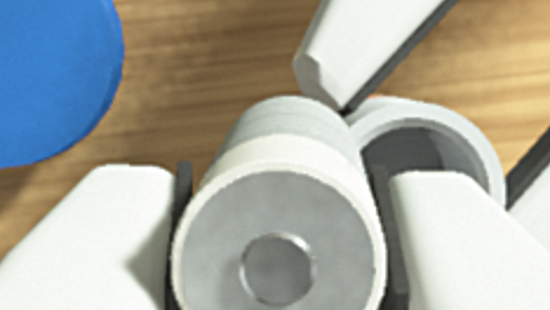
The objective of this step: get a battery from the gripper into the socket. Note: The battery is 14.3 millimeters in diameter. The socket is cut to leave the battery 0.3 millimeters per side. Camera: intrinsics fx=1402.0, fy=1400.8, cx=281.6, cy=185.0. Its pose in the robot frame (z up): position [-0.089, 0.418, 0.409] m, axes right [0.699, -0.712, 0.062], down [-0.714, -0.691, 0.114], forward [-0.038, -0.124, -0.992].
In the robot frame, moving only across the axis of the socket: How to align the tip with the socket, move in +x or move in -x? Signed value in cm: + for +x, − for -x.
+0.68
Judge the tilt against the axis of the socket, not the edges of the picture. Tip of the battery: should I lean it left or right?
Left.
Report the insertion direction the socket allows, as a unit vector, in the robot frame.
[0.00, -0.04, -1.00]
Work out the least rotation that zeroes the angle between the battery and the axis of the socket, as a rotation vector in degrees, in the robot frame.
[0, 5, 0]
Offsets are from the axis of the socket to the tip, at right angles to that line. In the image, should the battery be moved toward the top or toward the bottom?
Bottom
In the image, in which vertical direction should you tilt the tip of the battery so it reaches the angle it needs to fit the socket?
Down
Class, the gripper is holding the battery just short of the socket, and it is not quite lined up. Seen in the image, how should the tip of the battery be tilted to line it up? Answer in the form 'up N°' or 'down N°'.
down 4°
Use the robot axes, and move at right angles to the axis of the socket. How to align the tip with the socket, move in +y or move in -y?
-y
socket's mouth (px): (412, 195)
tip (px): (289, 166)
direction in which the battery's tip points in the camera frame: [0.02, -0.15, 0.99]
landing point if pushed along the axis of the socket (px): (286, 160)
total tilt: 5°
